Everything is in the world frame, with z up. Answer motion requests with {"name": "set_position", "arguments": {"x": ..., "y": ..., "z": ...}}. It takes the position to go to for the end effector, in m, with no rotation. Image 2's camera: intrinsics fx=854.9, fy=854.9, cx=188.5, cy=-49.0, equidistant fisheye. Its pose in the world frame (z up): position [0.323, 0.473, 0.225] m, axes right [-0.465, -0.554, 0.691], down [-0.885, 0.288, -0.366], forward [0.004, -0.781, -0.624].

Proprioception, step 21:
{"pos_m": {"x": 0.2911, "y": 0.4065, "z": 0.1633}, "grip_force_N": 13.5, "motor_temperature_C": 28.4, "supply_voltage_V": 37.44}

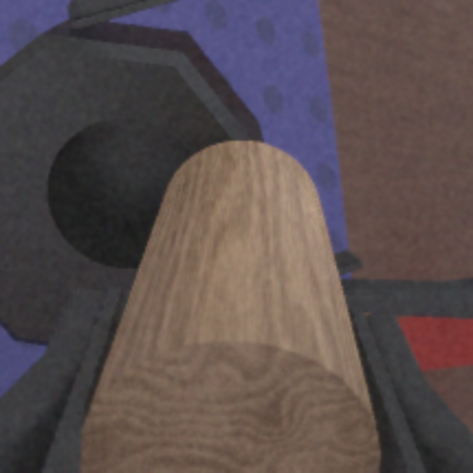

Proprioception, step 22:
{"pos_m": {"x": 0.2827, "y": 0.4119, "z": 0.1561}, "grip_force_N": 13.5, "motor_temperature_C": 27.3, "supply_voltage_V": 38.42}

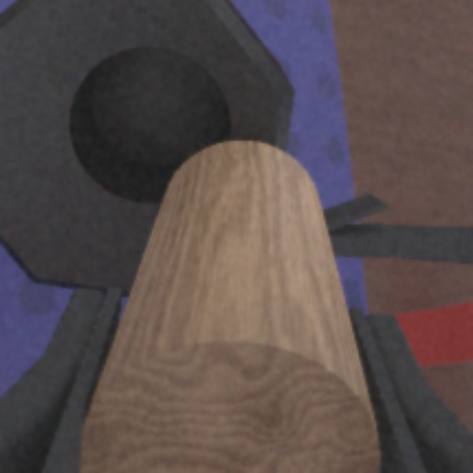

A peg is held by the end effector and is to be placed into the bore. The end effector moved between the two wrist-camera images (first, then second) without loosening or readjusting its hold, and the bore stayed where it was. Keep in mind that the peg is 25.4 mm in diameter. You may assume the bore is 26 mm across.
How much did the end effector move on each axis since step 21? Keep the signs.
{"x": -0.0084, "y": 0.0054, "z": -0.0072}

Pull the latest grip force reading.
13.5 N

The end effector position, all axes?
{"x": 0.2827, "y": 0.4119, "z": 0.1561}
